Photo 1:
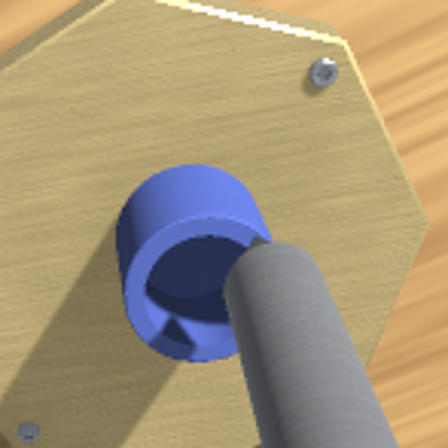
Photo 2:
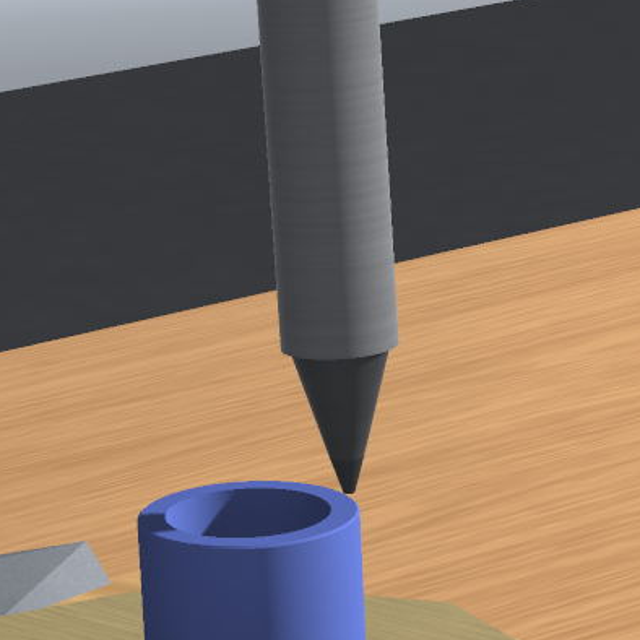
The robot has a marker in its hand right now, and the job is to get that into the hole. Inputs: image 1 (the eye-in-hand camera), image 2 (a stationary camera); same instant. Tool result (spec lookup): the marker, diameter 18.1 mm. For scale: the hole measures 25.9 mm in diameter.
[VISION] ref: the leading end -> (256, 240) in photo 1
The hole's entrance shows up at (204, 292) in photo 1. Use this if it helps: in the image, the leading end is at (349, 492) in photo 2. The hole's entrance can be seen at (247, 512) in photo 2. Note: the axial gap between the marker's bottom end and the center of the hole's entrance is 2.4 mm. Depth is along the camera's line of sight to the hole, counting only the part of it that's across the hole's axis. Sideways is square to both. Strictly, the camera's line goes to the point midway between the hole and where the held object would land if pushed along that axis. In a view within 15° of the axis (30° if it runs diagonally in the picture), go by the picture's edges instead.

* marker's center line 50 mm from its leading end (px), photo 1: (295, 354)
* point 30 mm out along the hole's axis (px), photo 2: (237, 325)
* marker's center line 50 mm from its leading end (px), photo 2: (328, 175)
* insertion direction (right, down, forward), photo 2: [0.07, 0.97, 0.24]
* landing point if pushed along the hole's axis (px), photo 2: (349, 507)
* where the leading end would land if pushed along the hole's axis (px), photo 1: (254, 235)
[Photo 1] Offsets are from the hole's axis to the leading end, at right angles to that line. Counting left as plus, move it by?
13.6 mm
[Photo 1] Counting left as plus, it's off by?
-13.6 mm
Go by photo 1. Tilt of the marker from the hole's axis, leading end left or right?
right
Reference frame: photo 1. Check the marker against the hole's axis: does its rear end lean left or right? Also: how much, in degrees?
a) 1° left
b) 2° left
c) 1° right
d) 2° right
b
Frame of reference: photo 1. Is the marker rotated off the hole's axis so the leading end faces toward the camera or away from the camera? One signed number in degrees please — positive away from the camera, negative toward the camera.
1
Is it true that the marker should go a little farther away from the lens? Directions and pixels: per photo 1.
Yes
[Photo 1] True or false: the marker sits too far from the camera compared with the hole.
False
